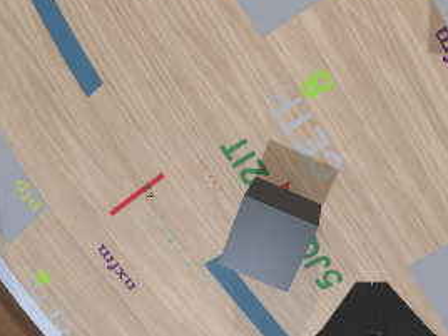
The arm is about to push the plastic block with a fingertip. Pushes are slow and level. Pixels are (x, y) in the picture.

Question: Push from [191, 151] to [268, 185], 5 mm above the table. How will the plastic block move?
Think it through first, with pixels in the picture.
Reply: In the picture, it goes mostly right.
The center of mass is at [270, 233]. Projected to the push's height, it's at [273, 226].
The push's line passes above the center of mass.
Pushing right, above the center of mass, turns it clockwise.
Answer: It slides, and turns clockwise by about 20° (seen from above).
